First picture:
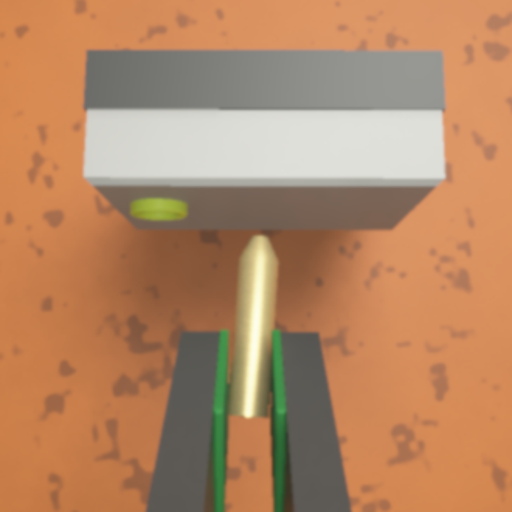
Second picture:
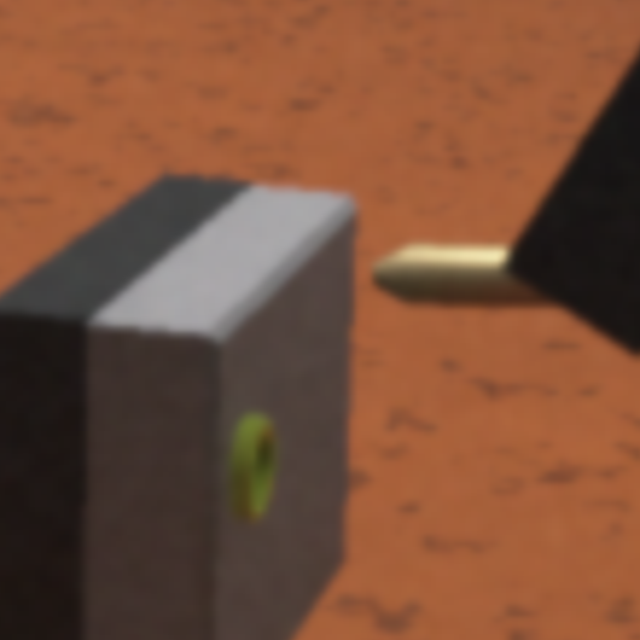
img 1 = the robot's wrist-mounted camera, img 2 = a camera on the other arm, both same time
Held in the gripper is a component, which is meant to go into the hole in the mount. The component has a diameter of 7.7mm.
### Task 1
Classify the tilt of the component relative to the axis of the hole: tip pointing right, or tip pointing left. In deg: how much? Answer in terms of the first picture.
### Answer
4° right
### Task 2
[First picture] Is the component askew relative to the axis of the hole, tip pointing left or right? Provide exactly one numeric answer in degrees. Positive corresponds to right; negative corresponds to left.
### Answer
4
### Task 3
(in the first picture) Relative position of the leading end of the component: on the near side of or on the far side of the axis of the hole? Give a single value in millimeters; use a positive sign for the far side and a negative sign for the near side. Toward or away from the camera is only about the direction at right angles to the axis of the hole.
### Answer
-21.1
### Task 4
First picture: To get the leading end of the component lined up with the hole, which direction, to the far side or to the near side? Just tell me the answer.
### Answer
far side
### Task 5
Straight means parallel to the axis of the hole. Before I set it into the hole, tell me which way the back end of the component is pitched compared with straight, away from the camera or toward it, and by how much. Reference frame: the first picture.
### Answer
Toward the camera by 5°
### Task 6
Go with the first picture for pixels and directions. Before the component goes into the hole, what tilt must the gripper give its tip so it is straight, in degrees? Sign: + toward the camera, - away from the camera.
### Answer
+5°
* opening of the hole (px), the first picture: (158, 215)
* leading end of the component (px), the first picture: (260, 237)
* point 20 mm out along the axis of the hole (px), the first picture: (156, 305)
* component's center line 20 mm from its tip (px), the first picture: (253, 340)
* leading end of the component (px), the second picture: (375, 275)
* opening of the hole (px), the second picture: (263, 470)
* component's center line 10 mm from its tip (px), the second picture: (451, 276)
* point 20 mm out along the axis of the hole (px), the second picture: (425, 486)
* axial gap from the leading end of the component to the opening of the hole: 8.0 mm
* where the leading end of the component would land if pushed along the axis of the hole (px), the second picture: (313, 269)
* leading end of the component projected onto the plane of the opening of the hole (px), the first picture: (260, 198)
